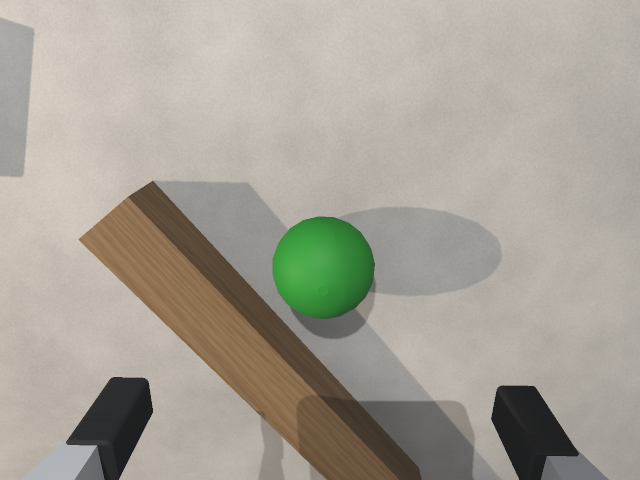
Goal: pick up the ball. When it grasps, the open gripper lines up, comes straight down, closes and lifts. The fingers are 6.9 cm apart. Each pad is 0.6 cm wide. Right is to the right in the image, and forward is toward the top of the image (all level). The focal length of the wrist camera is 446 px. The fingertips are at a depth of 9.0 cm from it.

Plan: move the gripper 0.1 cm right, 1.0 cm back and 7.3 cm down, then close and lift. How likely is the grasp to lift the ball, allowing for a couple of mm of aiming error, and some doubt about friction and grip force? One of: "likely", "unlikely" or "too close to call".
unlikely

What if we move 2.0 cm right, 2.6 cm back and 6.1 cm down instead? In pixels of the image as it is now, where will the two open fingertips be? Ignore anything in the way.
[281, 337] and [478, 341]

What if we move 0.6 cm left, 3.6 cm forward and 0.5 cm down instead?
[101, 221] and [475, 228]

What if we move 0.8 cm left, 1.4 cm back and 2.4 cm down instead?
[160, 376] and [421, 382]

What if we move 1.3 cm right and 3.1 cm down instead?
[241, 316] and [500, 321]
